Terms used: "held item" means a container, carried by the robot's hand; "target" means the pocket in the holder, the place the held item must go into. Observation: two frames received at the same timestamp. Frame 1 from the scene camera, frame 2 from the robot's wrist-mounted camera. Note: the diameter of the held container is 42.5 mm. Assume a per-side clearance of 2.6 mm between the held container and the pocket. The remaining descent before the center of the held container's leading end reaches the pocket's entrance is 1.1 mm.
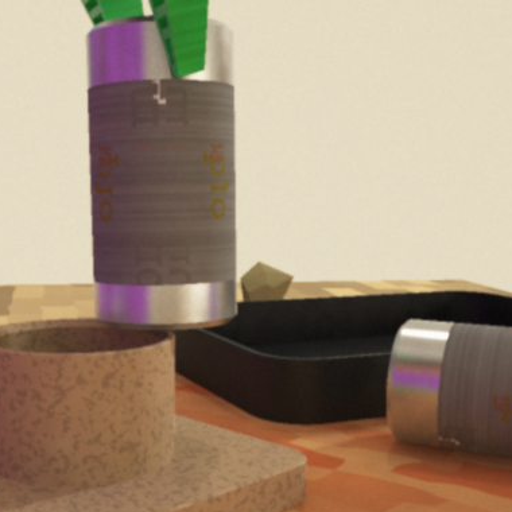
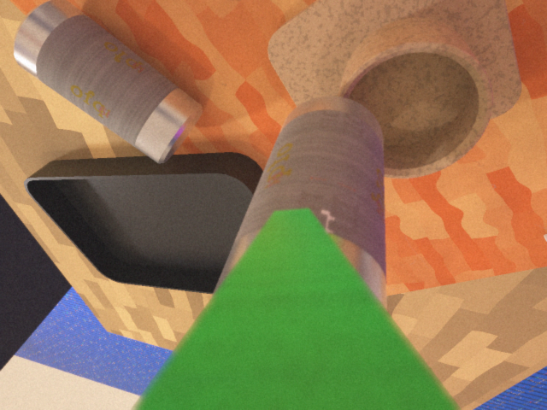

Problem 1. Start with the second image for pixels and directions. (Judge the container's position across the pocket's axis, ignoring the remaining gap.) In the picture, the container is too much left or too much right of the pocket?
Too much left
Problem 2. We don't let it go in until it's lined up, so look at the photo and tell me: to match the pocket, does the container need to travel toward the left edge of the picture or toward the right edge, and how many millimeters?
Toward the right edge, 29.0 mm
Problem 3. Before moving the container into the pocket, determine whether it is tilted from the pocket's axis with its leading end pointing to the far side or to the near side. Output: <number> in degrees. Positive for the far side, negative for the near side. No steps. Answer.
-3
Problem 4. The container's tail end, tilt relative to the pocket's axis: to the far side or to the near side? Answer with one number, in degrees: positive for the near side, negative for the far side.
-3
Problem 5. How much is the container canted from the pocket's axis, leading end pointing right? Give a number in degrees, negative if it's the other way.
-1
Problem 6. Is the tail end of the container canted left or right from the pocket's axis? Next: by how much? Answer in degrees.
1° right
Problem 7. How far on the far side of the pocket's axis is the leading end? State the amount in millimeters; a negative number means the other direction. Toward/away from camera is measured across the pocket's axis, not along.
9.3
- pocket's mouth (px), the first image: [76, 334]
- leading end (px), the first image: [166, 321]
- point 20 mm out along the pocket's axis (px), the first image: [75, 263]
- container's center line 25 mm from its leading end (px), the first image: [164, 237]
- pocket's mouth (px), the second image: [406, 120]
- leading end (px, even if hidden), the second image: [330, 142]
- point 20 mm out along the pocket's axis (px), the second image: [409, 148]
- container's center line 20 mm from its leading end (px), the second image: [324, 171]
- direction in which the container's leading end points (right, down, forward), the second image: [0.23, -0.69, 0.69]
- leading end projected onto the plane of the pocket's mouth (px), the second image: [330, 140]
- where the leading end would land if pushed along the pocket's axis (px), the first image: [166, 324]
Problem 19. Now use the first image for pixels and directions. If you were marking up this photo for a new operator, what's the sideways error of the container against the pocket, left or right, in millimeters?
Right, 26.0 mm
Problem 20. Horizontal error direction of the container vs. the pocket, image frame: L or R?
R
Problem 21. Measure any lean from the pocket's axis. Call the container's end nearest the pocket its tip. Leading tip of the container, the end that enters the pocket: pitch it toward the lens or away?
Away
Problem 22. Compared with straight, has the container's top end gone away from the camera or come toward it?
Away
